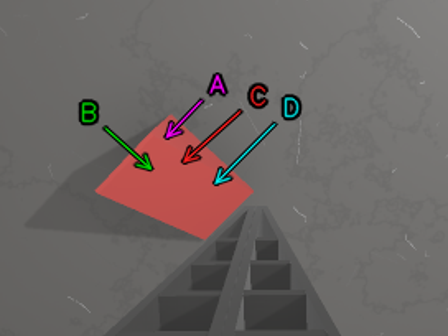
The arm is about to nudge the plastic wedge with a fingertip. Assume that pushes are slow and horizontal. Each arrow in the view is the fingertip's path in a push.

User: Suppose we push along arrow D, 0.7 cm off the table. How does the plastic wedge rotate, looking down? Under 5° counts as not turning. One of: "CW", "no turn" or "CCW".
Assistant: CW
